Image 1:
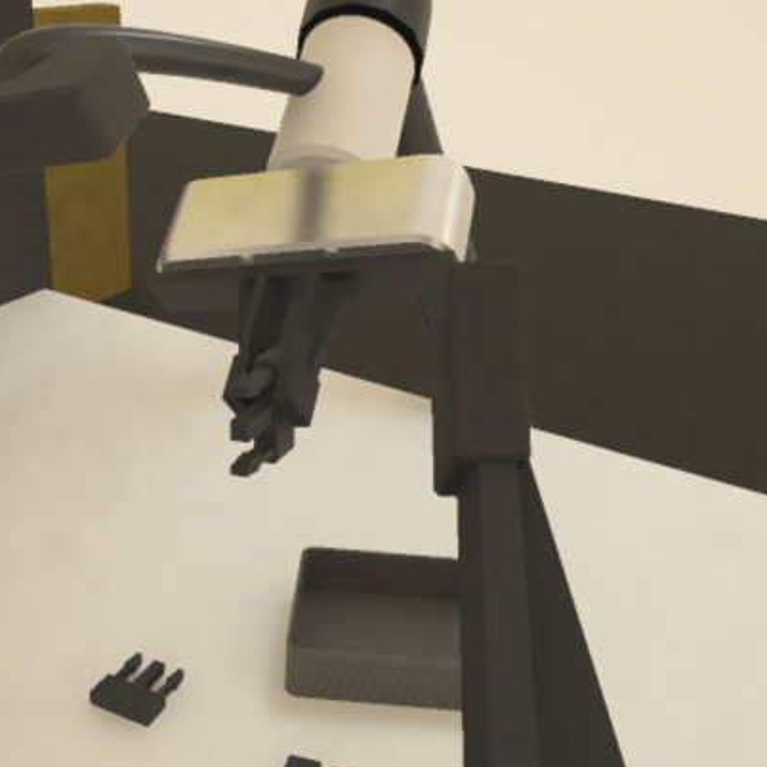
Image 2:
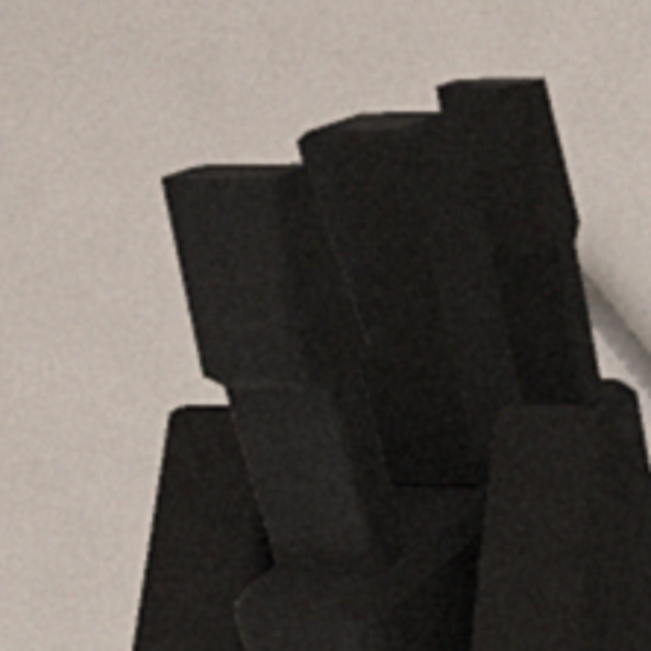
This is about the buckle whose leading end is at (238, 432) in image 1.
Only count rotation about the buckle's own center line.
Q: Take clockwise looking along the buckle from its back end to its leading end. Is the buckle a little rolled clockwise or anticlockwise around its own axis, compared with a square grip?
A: anticlockwise
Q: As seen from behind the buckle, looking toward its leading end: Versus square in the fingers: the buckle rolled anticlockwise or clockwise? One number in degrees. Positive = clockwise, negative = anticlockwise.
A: -9
